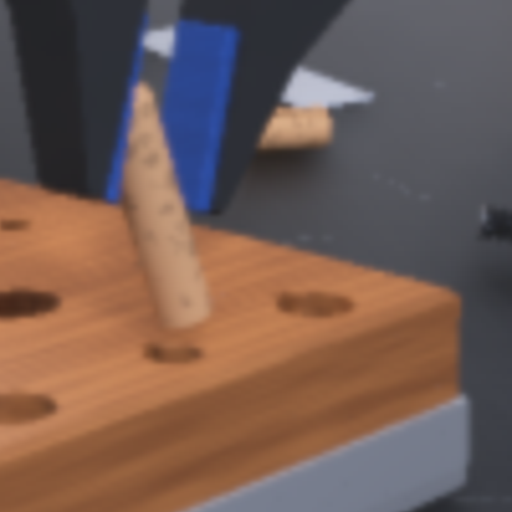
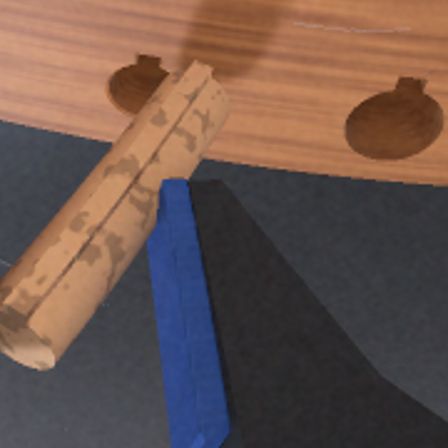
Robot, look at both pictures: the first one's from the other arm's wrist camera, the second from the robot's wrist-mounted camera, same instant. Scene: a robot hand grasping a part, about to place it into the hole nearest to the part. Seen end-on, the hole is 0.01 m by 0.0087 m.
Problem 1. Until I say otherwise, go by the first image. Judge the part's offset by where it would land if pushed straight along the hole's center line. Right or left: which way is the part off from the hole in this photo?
It's off to the right.
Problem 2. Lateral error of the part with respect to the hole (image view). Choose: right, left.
Right
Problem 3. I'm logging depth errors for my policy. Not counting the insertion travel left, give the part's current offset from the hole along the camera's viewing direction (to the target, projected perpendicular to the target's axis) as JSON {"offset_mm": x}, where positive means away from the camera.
{"offset_mm": 7}
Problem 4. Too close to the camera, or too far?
Too far.
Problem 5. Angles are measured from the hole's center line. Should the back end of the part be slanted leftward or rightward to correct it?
It should be slanted rightward.
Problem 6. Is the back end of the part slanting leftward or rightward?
It slants leftward.
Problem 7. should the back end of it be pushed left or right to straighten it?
right
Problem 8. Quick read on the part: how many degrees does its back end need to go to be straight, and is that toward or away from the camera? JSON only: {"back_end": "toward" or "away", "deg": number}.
{"back_end": "away", "deg": 13}
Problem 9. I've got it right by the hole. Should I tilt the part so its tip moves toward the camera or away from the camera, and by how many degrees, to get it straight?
Tip toward the camera, 13°
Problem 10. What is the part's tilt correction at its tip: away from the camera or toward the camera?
The tip needs 13° toward the camera.
